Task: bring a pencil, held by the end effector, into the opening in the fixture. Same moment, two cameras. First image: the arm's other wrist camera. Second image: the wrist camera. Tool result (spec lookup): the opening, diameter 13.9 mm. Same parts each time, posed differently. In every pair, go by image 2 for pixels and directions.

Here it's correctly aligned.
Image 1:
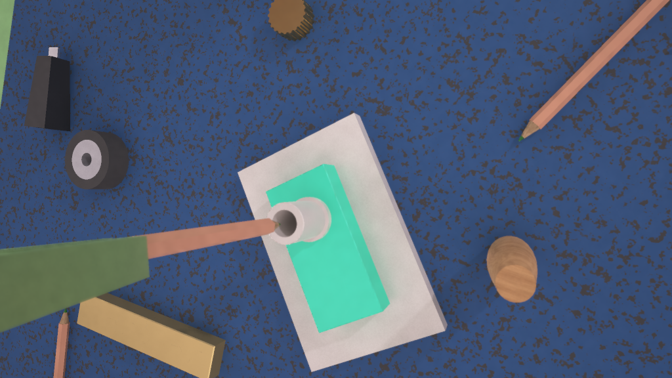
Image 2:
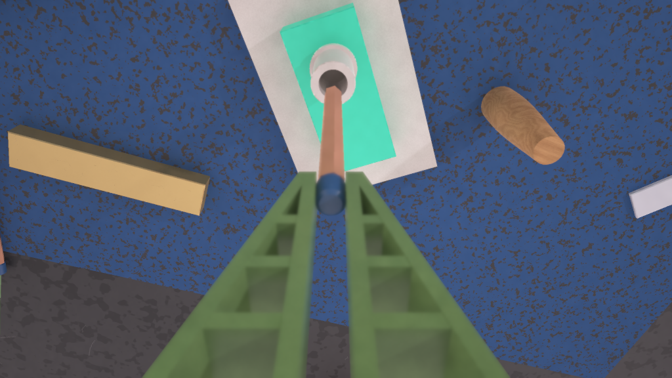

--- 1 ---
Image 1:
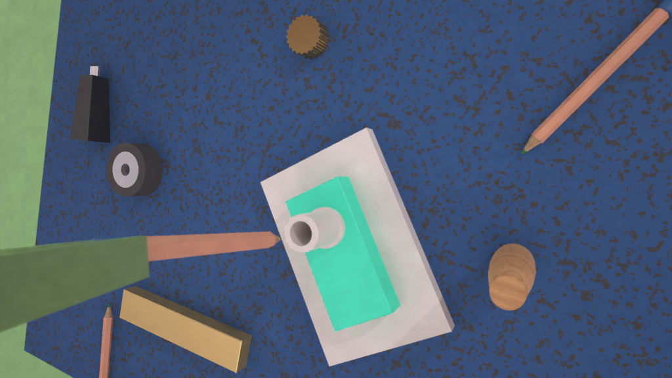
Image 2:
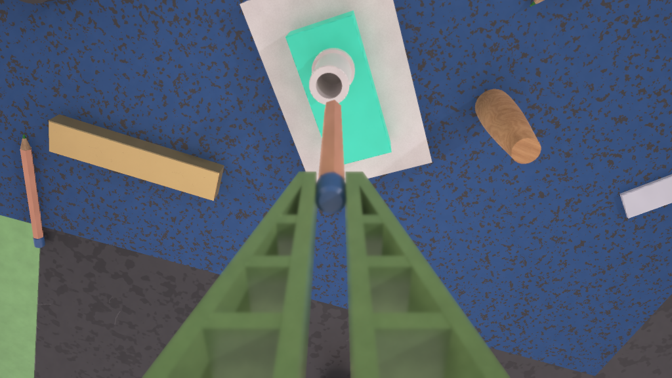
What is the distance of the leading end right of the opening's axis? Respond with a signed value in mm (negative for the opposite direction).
3.9
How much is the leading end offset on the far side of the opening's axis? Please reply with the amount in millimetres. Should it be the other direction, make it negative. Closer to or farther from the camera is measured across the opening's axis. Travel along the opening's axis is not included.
-1.6
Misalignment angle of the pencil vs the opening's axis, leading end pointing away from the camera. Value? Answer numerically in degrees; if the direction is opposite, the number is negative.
6

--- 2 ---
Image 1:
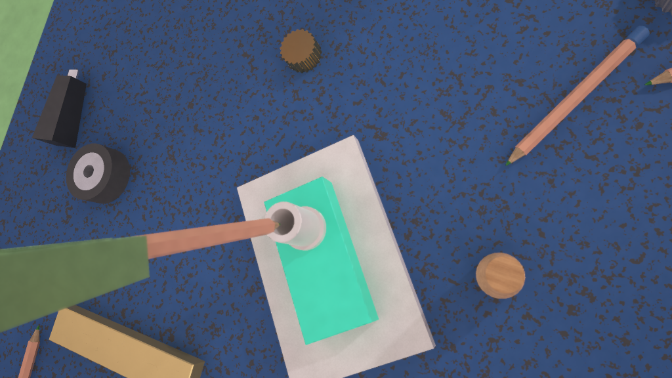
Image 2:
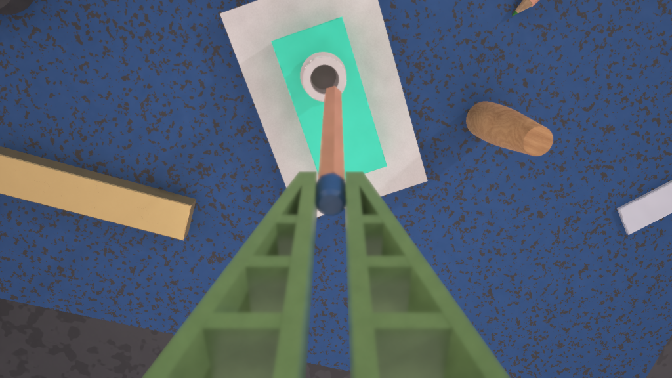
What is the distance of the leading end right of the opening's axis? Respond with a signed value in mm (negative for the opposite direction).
3.6
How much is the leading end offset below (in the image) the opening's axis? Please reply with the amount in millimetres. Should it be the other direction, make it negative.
2.7
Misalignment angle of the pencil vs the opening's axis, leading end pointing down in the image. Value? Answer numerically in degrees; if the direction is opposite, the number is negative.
-11
